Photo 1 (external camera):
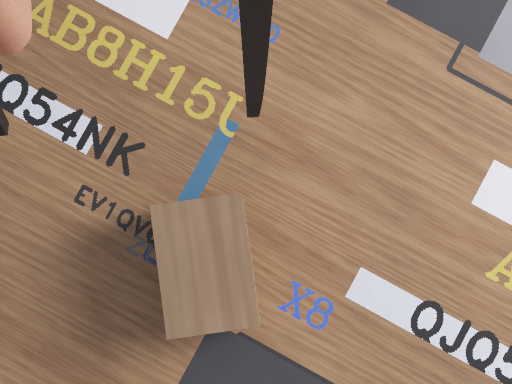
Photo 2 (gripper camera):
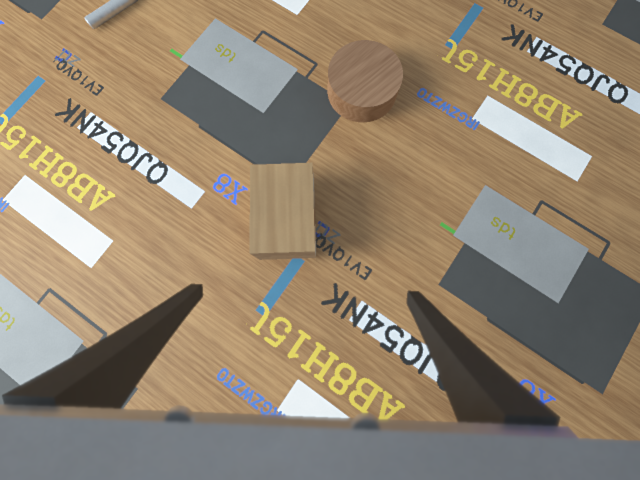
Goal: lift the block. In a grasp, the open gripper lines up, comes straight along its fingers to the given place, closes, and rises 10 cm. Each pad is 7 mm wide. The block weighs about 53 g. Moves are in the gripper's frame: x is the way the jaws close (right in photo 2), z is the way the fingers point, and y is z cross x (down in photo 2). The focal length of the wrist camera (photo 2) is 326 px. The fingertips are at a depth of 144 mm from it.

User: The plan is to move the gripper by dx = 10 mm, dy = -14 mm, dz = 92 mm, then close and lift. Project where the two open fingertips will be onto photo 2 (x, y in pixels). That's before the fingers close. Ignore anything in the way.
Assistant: [264, 218] and [392, 222]

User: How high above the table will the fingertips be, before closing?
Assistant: 20 mm

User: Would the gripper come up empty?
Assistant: Yes.

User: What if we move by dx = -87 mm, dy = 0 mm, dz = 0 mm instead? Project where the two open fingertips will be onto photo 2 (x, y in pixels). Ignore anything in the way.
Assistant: [10, 283] and [210, 290]

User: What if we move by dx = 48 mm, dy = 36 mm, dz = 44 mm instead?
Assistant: [314, 318] and [465, 323]
